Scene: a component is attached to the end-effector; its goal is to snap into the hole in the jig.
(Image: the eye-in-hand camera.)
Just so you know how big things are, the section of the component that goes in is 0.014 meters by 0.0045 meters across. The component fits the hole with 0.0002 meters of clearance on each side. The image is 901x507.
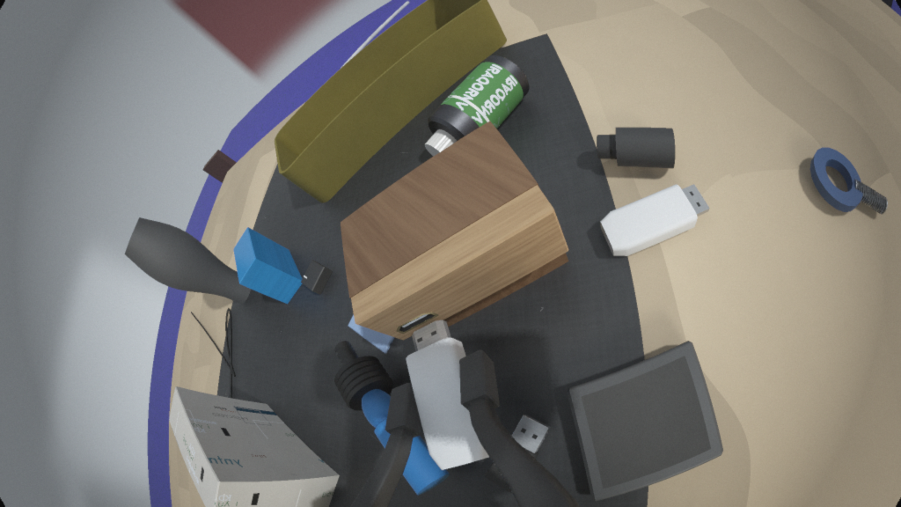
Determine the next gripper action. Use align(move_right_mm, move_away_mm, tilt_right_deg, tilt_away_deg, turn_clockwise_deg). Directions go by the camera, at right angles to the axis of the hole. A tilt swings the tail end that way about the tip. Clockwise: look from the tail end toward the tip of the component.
align(-3.7, -3.3, 2, 2, 1)

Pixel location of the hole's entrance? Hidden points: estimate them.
(415, 322)

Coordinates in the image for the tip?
(427, 327)

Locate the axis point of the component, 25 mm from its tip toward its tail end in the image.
(444, 391)

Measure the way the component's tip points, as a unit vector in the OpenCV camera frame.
[-0.26, -0.76, 0.60]

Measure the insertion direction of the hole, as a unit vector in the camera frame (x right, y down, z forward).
[-0.30, -0.77, 0.56]

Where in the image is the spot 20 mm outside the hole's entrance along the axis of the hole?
(430, 374)

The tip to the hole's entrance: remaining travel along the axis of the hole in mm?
1.8 mm

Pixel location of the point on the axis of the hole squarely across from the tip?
(416, 327)

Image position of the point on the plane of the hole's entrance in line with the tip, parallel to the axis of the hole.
(426, 323)

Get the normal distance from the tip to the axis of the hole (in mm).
5.0 mm

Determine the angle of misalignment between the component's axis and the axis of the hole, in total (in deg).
3 degrees
